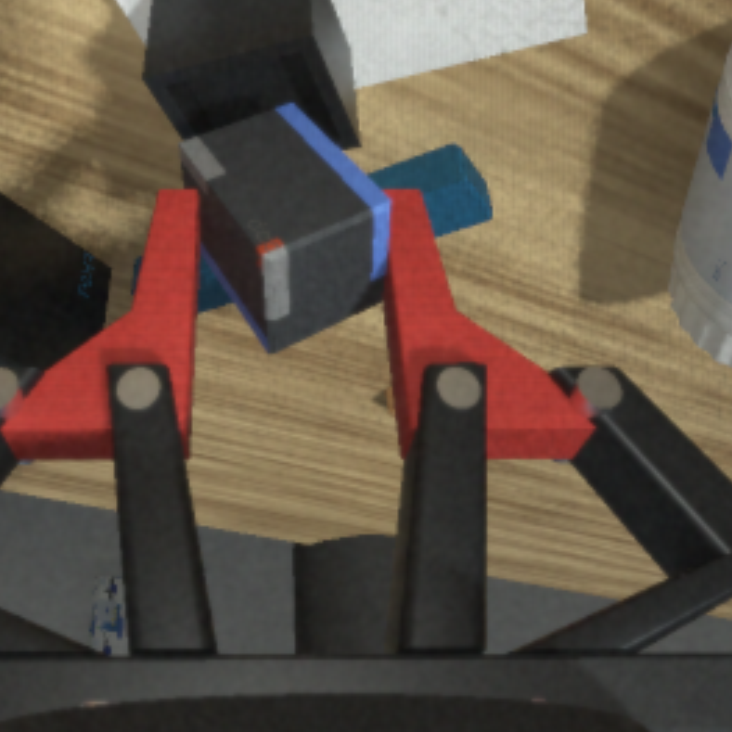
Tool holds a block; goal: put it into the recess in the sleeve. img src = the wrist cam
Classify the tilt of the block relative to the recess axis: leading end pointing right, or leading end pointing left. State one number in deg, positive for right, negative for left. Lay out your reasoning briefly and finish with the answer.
Leading end at (238, 168)
20 mm back along its center line: (311, 257)
If it were straight, that would be at (236, 294)
The difference has a component of 73.8 px right
At about 7.92 px/mm, that's 73.8 / 7.92 = 9.3 mm
Its back end leans asin(9.3 / 20) = 28° that way, so its leading end points left
Answer: -28
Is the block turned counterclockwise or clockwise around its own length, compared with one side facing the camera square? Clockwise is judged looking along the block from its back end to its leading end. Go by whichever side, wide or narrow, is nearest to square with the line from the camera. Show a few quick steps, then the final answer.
Across its leading end, its midline runs from (186, 188) to (287, 149)
Square to the camera, that would run from (194, 205) to (282, 132)
So it's rolled about 26° clockwise
Answer: Clockwise
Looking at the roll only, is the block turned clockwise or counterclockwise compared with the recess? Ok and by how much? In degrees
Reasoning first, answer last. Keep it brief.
Across its leading end, its midline runs from (186, 188) to (287, 149)
Matched to the recess, that would run from (192, 201) to (284, 136)
So it's rolled about 20° clockwise
Answer: Clockwise, 20°
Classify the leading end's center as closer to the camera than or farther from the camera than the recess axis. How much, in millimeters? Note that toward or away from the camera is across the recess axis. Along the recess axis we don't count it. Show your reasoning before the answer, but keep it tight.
Leading end at (238, 168), recess at (256, 114)
Gap along the axis ≈ 6.6 mm
Pushed straight in, it lands at (239, 133)
Its miss has a component of 19.0 px farther from the camera
Scale that way ≈ 4.46 px/mm
Offset = 19.0 / 4.46 = 4.3 mm
Answer: Farther, 4.3 mm
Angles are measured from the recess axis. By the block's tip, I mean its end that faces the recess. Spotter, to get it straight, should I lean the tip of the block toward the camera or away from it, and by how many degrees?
Toward the camera, 14°
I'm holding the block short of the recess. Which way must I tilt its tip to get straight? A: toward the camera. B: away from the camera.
A
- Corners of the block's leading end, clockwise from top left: (181, 142), (286, 105), (289, 191), (192, 230)
